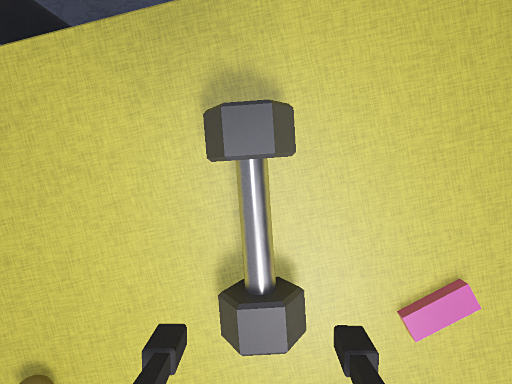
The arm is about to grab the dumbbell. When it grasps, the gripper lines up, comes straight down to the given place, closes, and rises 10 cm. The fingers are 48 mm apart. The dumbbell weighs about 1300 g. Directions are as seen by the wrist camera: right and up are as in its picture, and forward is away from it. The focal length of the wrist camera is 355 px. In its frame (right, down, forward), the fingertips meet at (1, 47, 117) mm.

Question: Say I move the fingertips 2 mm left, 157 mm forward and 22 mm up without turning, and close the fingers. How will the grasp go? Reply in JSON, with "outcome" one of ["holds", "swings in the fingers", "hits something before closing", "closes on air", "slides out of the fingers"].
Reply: {"outcome": "holds"}
